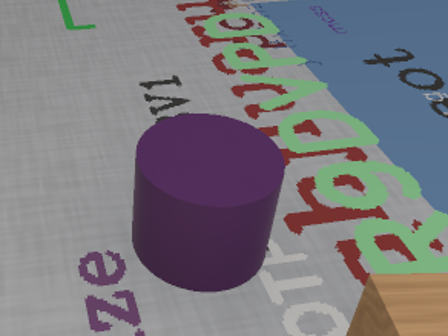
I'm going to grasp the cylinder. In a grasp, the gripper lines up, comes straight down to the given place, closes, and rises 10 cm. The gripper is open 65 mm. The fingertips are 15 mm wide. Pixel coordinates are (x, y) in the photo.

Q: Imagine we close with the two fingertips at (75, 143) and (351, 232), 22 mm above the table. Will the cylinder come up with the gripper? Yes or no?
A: Yes
